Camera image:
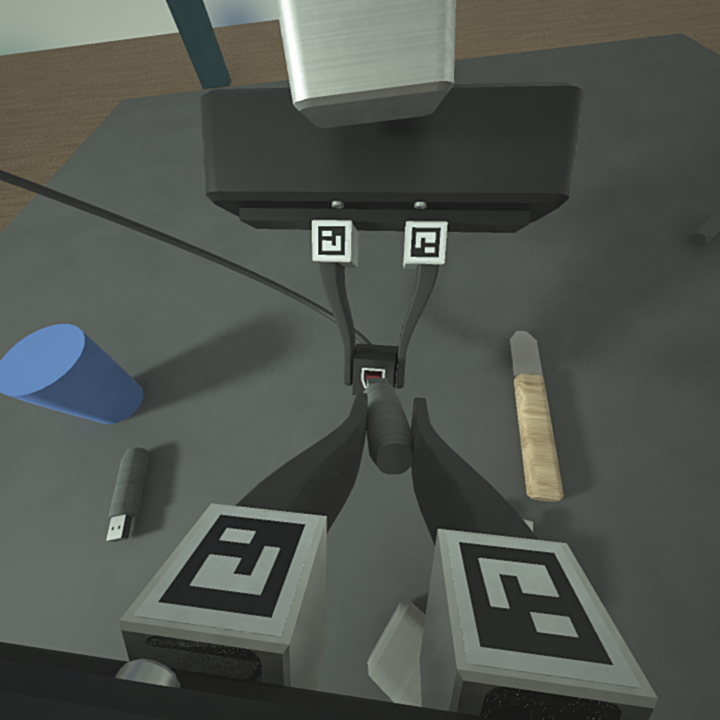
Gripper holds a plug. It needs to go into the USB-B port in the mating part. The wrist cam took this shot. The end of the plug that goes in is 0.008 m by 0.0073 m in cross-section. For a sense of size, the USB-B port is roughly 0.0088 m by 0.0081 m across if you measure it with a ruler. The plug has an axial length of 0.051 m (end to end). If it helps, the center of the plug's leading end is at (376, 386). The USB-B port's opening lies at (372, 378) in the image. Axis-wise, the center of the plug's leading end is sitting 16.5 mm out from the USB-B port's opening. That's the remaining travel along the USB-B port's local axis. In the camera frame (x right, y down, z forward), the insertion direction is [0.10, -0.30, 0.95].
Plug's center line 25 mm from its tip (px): (383, 414)
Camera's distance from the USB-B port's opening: 15.0 cm
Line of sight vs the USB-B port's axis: 21°
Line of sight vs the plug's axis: 23°
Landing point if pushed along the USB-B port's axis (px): (379, 372)
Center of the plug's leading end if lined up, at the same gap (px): (369, 392)

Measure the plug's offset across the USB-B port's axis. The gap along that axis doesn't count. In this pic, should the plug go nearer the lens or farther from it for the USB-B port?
Farther

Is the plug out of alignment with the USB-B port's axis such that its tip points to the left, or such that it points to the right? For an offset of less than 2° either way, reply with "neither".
Left

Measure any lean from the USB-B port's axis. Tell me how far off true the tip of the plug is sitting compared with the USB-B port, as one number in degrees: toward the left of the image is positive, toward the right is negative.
9°

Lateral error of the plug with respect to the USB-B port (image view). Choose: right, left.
Right

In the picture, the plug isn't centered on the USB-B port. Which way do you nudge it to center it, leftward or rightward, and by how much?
Leftward, 2.4 mm
